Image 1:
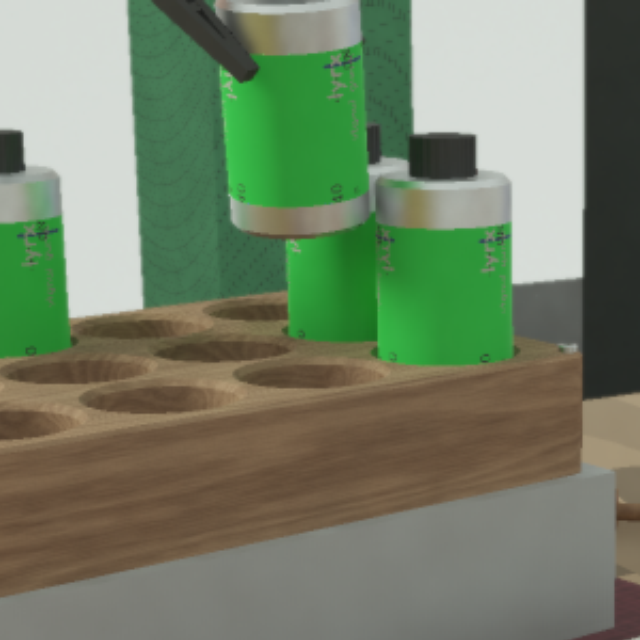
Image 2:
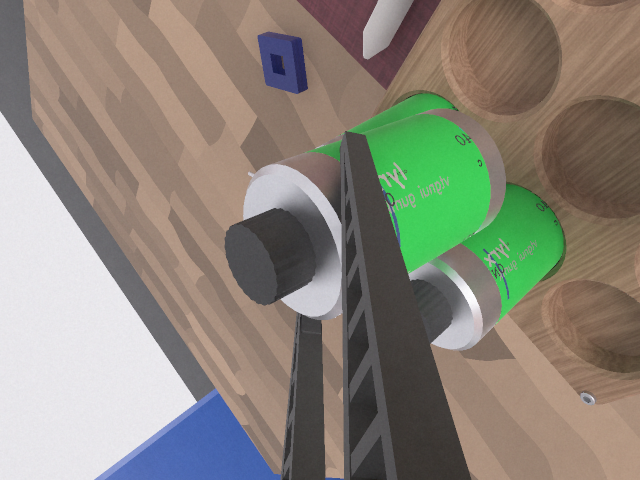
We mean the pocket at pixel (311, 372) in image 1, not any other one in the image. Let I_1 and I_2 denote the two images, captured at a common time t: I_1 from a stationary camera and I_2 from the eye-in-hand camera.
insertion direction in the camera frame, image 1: [0.00, 0.96, 0.27]
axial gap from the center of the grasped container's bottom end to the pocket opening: 41.3 mm
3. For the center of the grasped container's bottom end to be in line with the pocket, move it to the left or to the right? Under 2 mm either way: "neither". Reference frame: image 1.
neither
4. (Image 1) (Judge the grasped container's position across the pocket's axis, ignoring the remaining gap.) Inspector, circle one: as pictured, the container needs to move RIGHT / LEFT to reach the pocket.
Right
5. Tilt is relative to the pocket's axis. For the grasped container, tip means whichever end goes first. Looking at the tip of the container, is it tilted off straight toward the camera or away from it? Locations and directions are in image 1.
Away
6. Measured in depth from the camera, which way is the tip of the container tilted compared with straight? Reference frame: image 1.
Away from the camera
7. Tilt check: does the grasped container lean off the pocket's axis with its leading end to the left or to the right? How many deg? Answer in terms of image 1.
right, 2 deg
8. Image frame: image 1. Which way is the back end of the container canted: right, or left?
It's canted left.
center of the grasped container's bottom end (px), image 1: (301, 222)
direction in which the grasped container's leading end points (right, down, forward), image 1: [0.02, 0.92, 0.40]
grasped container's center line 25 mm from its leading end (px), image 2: (400, 195)
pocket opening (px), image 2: (496, 58)
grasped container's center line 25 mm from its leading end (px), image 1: (296, 141)
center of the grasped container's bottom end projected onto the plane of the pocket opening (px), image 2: (517, 125)
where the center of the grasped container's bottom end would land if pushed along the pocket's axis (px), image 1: (306, 355)
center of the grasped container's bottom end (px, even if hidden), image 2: (450, 172)
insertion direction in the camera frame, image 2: [0.71, -0.47, 0.52]
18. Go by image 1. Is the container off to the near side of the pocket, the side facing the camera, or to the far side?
far
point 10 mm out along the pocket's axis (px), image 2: (480, 67)
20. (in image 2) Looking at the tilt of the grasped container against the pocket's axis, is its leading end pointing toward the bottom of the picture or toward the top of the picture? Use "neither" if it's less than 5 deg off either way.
down
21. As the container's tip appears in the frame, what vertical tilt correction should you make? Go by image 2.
Tip tilted up
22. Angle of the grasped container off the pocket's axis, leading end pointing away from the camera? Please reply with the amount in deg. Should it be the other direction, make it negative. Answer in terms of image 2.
4
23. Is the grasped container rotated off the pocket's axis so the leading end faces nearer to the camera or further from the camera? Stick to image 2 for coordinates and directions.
further
